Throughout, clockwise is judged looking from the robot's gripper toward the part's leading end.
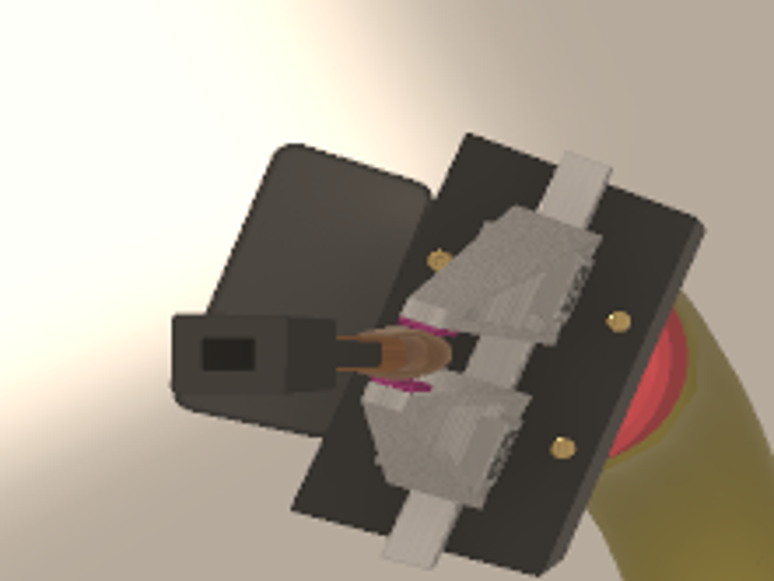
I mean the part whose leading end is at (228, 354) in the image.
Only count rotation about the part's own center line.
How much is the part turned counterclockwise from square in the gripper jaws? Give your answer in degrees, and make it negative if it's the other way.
-20
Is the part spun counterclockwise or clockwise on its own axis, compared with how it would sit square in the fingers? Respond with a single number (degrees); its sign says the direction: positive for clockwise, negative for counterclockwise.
20
